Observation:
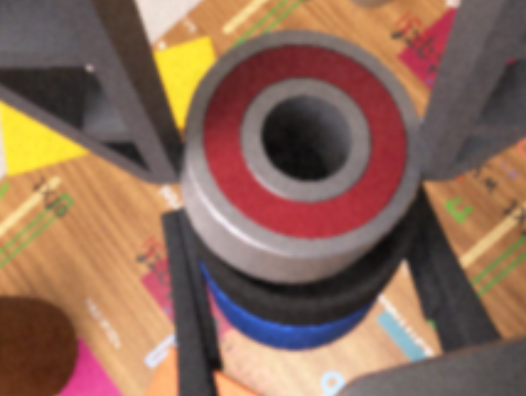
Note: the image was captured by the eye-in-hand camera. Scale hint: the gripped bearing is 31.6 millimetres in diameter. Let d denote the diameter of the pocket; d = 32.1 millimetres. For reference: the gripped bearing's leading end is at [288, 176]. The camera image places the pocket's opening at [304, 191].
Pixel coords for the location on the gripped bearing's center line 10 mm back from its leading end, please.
[299, 152]
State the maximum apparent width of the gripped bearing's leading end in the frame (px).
215
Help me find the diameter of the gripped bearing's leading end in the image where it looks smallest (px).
200
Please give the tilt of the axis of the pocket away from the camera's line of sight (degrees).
19.2
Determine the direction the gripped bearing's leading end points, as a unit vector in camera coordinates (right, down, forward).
[-0.14, 0.28, 0.95]
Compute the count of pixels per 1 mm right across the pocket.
6.6
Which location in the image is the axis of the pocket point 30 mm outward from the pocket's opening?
[316, 107]
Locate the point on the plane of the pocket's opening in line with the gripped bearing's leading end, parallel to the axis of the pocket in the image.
[287, 188]
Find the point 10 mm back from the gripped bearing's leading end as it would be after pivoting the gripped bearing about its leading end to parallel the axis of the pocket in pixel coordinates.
[290, 150]
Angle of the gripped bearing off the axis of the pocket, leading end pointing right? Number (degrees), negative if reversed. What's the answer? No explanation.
-7.7
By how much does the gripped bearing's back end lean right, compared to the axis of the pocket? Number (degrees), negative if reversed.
7.7
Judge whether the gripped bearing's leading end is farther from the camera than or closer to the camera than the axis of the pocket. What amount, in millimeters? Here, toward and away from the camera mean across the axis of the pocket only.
0.2 mm farther
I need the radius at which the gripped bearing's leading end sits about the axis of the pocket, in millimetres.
2.7
